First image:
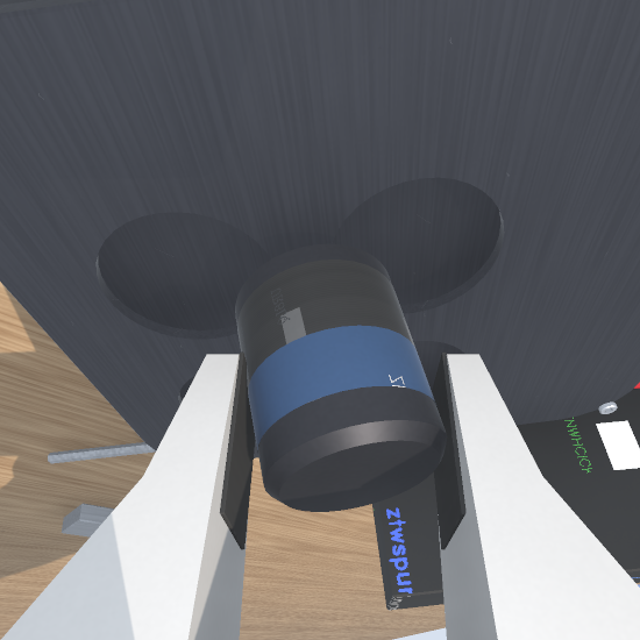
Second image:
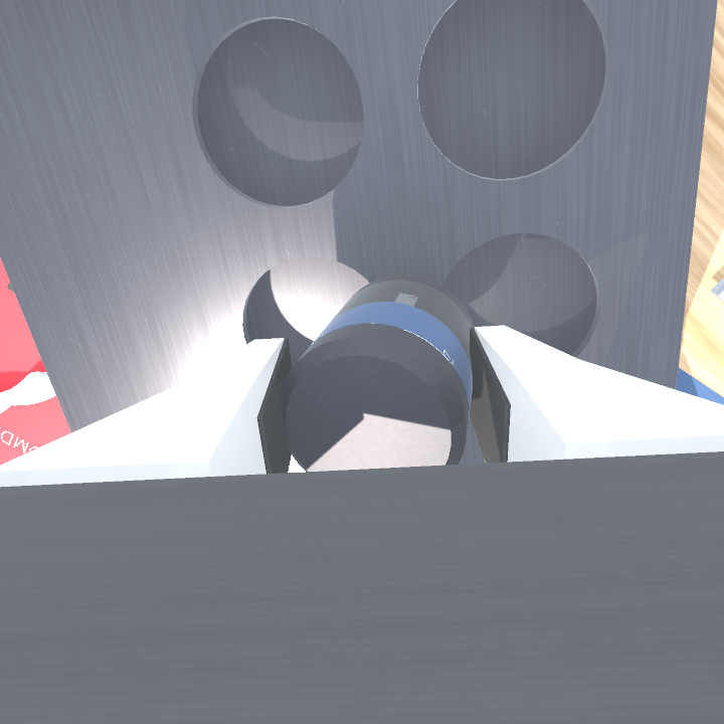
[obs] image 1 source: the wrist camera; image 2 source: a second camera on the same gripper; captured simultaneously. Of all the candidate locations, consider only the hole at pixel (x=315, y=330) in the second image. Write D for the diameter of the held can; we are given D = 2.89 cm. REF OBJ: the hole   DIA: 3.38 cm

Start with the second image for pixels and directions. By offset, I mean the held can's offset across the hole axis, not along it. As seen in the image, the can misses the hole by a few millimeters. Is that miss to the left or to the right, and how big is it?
To the right, 19.3 mm
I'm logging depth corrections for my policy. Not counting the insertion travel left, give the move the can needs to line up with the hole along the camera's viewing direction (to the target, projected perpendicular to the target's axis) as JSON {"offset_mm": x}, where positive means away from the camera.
{"offset_mm": 7.6}
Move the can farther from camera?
Yes
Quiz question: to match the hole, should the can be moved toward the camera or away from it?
Away from it
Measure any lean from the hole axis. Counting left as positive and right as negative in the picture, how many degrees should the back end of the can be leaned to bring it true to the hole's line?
-7°
